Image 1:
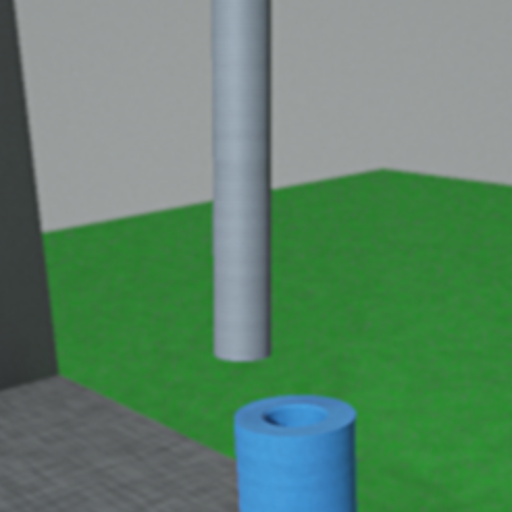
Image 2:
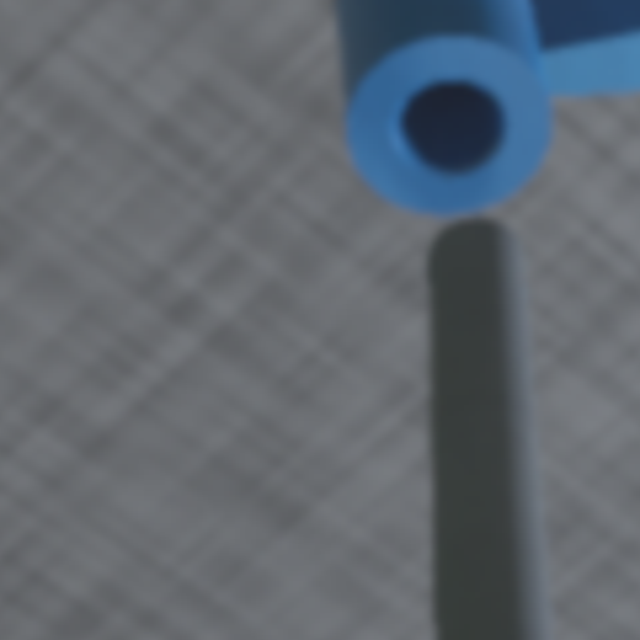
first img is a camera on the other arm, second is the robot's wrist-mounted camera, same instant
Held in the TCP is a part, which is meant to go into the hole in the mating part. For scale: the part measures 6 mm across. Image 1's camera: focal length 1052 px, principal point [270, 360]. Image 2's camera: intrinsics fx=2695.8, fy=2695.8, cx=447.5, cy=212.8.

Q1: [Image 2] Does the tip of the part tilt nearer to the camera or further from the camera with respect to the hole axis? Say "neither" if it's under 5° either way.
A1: neither
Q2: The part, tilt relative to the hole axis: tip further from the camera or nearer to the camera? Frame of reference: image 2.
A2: Further
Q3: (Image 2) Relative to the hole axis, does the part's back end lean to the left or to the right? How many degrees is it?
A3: Left, 3.4°
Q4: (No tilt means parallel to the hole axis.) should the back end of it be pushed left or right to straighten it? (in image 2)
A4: right
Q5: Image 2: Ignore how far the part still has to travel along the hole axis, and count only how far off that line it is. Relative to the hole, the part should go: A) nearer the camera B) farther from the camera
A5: A
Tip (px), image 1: [243, 354]
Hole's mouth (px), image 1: [294, 415]
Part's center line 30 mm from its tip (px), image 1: [241, 64]
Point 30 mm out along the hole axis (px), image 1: [283, 137]
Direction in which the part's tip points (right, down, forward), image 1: [0.00, 0.97, 0.23]
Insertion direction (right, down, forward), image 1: [0.04, 0.96, 0.29]
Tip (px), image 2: [475, 258]
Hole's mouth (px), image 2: [450, 127]
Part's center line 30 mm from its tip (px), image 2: [489, 552]
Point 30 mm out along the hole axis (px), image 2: [494, 408]
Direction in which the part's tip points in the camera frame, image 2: [-0.01, -0.50, 0.86]
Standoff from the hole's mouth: 7.4 mm
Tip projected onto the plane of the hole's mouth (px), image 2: [465, 196]
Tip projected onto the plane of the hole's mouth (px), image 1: [246, 418]
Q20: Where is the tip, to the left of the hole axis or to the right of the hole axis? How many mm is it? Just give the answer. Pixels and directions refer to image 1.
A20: Left, 5.3 mm
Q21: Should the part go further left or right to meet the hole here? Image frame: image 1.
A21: right
